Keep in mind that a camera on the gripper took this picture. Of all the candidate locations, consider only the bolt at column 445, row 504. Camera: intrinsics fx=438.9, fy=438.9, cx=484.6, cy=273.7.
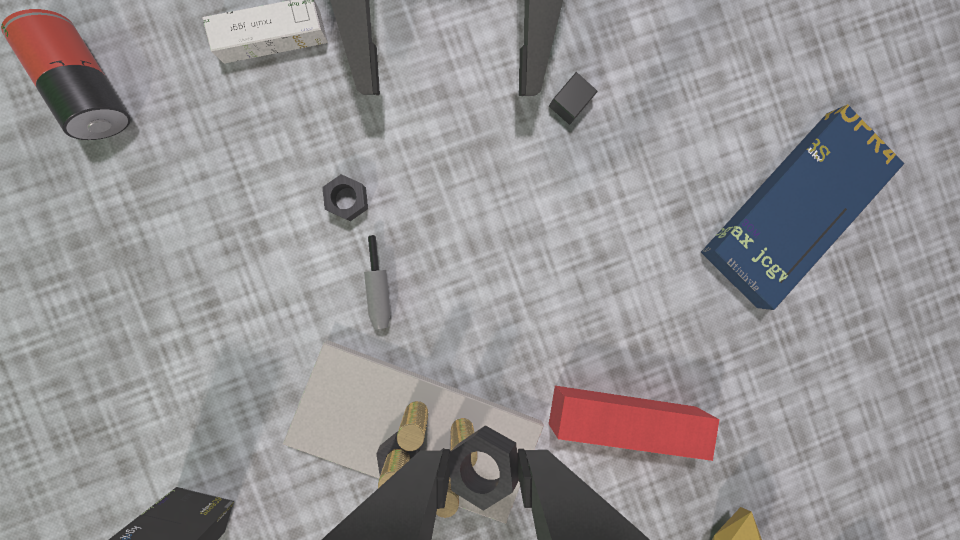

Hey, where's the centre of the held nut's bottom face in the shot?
(489, 459)
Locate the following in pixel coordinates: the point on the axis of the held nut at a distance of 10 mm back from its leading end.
(479, 472)
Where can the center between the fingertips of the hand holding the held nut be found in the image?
(483, 461)
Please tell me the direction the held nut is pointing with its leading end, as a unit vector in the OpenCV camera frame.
[0.29, 0.03, 0.96]
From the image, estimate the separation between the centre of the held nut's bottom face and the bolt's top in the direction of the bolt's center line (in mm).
47.8 mm
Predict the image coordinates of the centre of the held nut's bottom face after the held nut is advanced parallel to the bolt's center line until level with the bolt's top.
(479, 412)
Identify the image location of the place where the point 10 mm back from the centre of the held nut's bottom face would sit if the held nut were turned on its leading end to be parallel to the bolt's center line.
(491, 474)
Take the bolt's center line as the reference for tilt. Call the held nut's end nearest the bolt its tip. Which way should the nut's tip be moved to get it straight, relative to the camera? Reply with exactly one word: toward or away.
toward
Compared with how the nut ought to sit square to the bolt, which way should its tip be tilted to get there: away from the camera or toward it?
Toward it
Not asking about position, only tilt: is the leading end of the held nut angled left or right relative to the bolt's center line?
right
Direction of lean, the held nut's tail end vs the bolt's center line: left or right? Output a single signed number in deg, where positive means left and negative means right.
+21
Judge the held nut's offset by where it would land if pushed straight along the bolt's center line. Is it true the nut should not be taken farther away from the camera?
No
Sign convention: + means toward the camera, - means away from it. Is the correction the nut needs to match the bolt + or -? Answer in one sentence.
The correction is -.
